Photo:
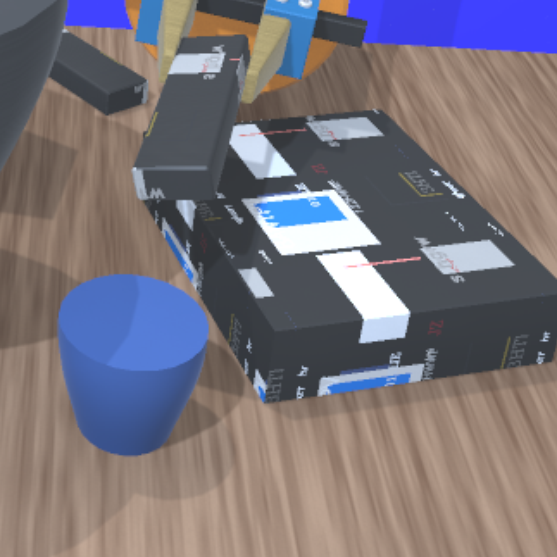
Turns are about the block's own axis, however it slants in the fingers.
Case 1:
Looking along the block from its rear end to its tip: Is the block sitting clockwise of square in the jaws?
Yes
